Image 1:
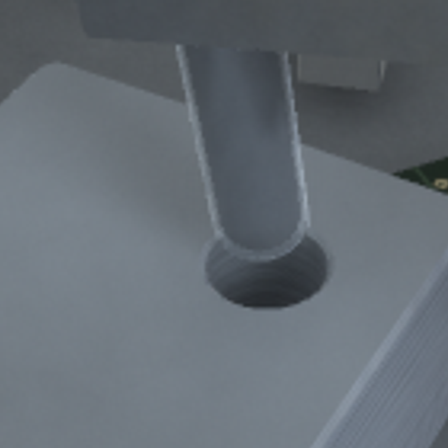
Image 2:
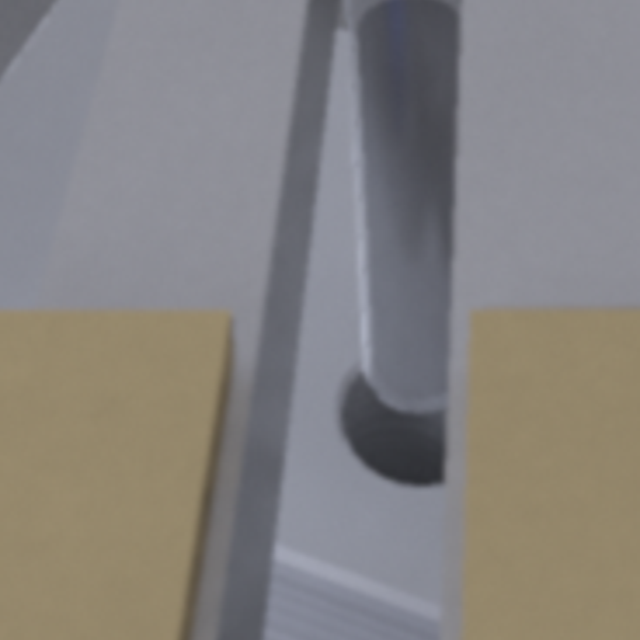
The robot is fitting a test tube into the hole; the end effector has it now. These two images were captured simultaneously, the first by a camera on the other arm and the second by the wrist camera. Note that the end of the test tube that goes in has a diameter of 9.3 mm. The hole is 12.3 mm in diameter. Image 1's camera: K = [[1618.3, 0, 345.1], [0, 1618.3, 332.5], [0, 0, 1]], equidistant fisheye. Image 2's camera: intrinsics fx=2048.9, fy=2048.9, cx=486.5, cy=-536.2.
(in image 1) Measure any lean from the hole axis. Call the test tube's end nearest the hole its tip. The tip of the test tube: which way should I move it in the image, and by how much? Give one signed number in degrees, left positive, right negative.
6°
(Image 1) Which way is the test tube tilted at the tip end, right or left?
Right
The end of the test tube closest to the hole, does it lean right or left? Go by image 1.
It leans right.
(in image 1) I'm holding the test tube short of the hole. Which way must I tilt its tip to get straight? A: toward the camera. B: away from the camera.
A
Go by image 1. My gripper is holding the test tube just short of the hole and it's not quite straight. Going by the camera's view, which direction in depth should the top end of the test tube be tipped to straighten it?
Away from the camera
